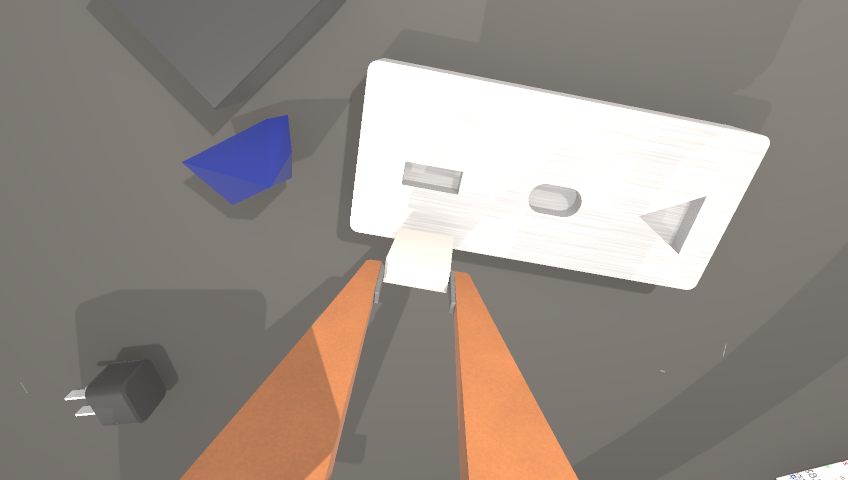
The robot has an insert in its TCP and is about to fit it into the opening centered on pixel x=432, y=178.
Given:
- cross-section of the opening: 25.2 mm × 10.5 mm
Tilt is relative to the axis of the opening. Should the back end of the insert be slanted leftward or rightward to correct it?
It should be slanted rightward.
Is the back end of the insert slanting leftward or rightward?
It slants leftward.
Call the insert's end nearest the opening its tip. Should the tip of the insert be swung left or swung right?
It should be swung left.
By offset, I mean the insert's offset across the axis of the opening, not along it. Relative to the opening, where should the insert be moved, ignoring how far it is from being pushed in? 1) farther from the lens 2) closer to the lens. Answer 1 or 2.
2
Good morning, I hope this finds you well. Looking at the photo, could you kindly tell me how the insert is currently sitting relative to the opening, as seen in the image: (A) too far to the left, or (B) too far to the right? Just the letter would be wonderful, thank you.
A
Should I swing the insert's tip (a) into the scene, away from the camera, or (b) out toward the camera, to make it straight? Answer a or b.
b
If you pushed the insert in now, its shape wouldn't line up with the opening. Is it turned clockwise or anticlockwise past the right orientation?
It's turned anticlockwise past it.
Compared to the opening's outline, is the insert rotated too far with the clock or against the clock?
against
